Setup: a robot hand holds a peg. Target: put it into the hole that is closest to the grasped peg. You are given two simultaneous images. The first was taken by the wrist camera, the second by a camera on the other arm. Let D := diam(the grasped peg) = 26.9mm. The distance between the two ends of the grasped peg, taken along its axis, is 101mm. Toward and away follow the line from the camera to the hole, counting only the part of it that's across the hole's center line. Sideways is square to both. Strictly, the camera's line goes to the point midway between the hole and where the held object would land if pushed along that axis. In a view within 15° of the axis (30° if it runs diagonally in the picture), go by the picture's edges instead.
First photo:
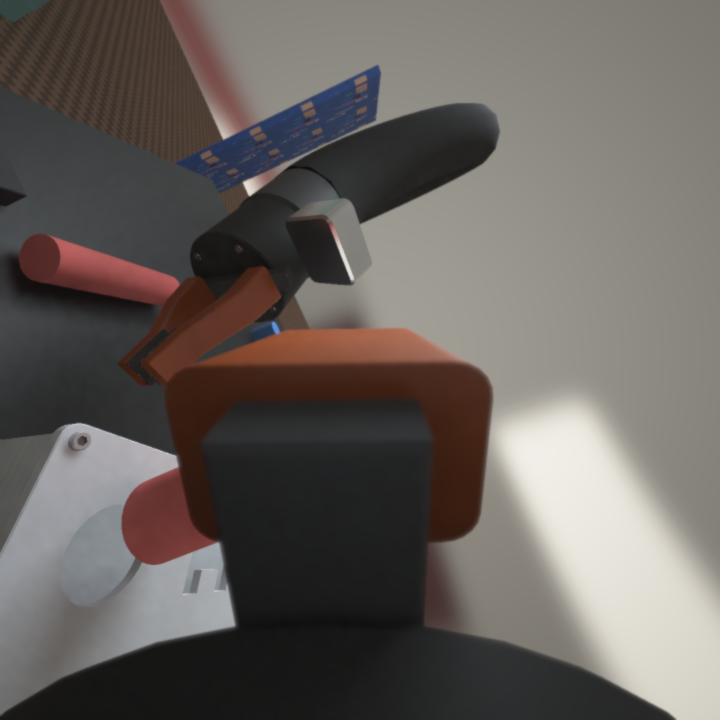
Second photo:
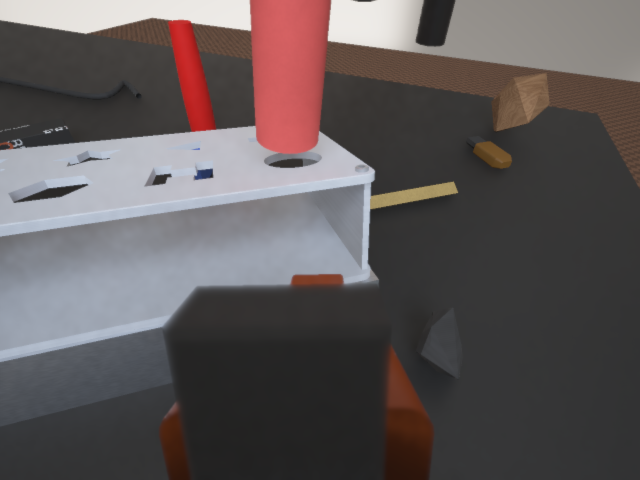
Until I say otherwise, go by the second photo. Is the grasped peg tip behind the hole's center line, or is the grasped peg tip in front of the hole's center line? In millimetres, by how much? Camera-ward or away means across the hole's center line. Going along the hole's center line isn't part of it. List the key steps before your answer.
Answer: The second photo: tip at [287, 137], hole at [293, 158]
The first photo: tip at [158, 519], hole at [109, 552]
Let g be the gap along the axis, d the offset away from the second photo's camera, and s the offset to the right in the second photo
s ≈ -1.7 mm
In the second photo it looks 9.1 mm out along the axis: 0.96 g + 0.28 d = 9.1
In the first photo it looks -9.5 mm across the axis (down is positive): 0.98 d - 0.2 s = -9.5
Solving: g = 12.4 mm, d = -10.0 mm
So: In front, 10.0 mm

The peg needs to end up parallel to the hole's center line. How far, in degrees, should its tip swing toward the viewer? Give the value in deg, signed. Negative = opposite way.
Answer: 15

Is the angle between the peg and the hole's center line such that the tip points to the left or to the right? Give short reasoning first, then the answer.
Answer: Tip at [287, 137]
30 mm back along its center line: [289, 62]
If it were straight, that would be at [280, 59]
The difference has a component of 8.2 px to the right
At about 2.64 px/mm, that's 8.2 / 2.64 = 3.1 mm
Its back end leans asin(3.1 / 30) = 6° that way, so its tip points to the left
So: Left
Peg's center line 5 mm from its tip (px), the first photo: [171, 514]
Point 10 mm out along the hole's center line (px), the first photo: [134, 552]
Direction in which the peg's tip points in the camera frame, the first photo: [-0.90, 0.40, 0.14]
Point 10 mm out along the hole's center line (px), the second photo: [291, 137]
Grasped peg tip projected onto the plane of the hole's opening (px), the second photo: [289, 165]
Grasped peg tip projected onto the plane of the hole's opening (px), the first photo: [130, 520]
